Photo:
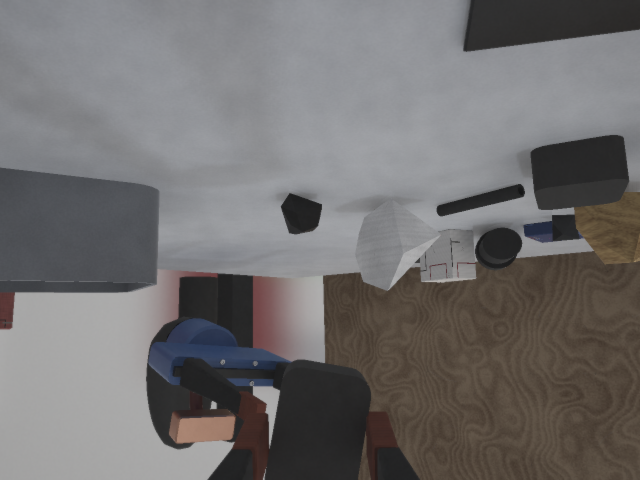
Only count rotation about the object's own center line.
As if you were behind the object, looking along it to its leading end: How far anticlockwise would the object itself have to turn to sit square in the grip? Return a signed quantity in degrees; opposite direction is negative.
11
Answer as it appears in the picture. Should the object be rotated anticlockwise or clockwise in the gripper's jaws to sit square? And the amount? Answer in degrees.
Anticlockwise, 11°
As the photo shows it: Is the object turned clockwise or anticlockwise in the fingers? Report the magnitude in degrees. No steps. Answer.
Clockwise, 11°
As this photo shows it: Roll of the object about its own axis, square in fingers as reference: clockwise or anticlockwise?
Clockwise
